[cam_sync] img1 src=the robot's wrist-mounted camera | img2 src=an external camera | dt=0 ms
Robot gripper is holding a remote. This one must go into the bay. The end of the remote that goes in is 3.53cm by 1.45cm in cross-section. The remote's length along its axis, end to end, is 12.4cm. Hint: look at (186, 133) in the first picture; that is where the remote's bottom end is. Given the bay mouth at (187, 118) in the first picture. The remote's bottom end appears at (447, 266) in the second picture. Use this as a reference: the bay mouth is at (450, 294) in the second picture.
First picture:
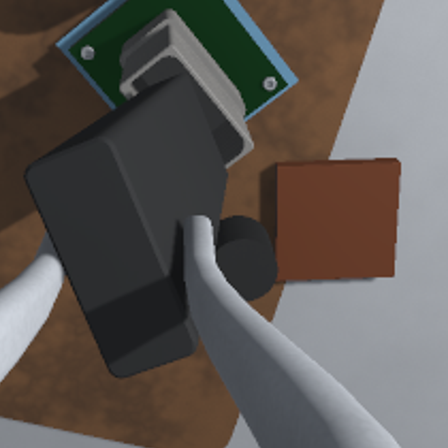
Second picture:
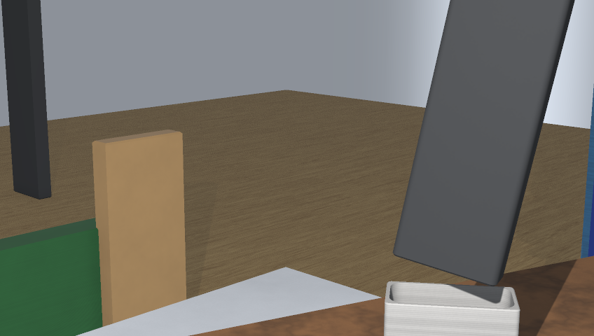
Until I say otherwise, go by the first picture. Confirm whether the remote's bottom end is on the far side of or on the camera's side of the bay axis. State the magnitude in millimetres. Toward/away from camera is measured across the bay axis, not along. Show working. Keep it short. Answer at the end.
The first picture: tip at (186, 133), bay at (187, 118)
The second picture: tip at (447, 266), bay at (450, 294)
Let g be the gap along the axis, d the offset away from the first picture's camera, and s the offset to the right in the first picture
s ≈ -0.8 mm
In the first picture it looks 4.7 mm out along the axis: 0.27 g + 0.96 d + 0.01 s = 4.7
In the second picture it looks 9.3 mm out along the axis: 0.94 g + 0.17 d - 0.3 s = 9.3
Solving: g = 9.2 mm, d = 2.3 mm
Final answer: 2.3 mm to the far side
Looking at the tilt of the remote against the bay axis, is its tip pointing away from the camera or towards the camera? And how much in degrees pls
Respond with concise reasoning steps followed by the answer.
Tip at (186, 133)
50 mm back along its center line: (168, 165)
If it were straight, that would be at (193, 193)
The difference has a component of 29.9 px towards the camera
At about 3.9 px/mm, that's 29.9 / 3.9 = 7.7 mm
Its tail end leans asin(7.7 / 50) = 9° that way, so its tip points away from the camera
Final answer: 9° away
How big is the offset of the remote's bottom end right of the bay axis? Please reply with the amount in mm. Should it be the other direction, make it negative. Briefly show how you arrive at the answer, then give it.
Tip at (186, 133), bay at (187, 118)
Gap along the axis ≈ 9.3 mm
Pushed straight in, it lands at (185, 125)
Its miss has a component of 2.6 px left
Scale that way ≈ 3.18 px/mm
Offset = 2.6 / 3.18 = 0.8 mm
Final answer: -0.8
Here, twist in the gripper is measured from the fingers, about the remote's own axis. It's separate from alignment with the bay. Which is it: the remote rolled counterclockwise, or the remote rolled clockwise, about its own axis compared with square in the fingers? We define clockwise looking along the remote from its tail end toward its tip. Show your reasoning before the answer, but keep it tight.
Across its tip, its midline runs from (165, 81) to (207, 184)
Square in the fingers, that would run from (186, 77) to (186, 188)
So it's rolled about 22° counterclockwise
Final answer: Counterclockwise
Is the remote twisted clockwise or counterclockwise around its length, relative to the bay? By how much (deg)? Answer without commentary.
16° clockwise
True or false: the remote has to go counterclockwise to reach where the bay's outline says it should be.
True.
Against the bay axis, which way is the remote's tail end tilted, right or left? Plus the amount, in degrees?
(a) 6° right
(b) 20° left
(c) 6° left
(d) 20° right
c
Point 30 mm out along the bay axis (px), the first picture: (191, 147)
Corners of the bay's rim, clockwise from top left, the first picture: (123, 88), (171, 49), (250, 146), (202, 182)
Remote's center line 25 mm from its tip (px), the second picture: (464, 194)
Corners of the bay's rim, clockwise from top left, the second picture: (390, 282), (510, 288), (515, 308), (388, 302)
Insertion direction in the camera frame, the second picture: [0.00, 0.98, 0.21]
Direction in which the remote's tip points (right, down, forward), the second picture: [-0.19, 0.96, 0.23]
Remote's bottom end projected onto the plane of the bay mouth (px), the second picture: (446, 292)
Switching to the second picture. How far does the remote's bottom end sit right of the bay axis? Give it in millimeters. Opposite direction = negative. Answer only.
-1.6
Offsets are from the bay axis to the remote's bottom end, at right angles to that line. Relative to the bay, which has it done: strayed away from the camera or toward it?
away
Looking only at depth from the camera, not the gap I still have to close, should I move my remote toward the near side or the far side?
Toward the near side.
